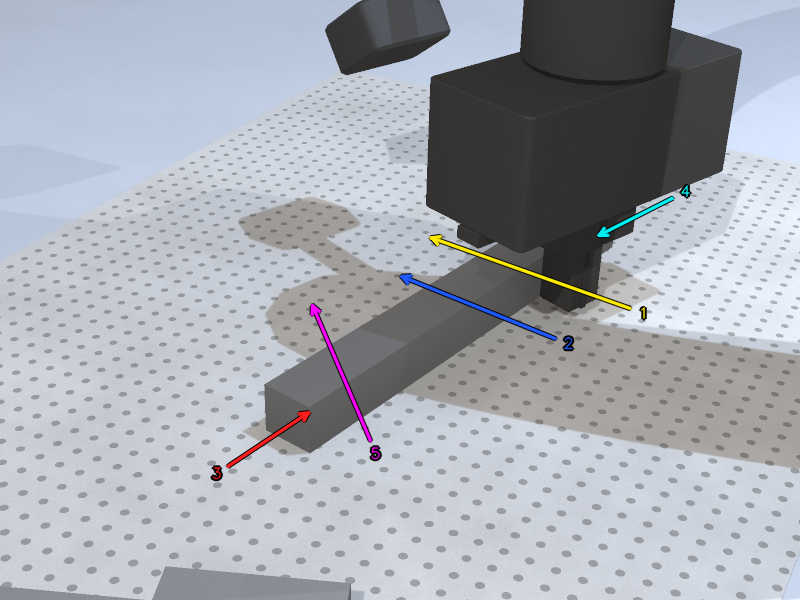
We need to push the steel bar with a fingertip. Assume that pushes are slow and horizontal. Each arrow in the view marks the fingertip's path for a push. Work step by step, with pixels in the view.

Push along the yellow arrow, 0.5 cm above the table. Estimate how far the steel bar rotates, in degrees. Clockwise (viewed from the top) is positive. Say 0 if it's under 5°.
Center of mass: (462, 306)
Path: (629, 308) to (431, 237)
Looking along the push, its line passes 5.1 cm right of the center of mass.
Pushing on the right turns it counterclockwise.
Answer: -36
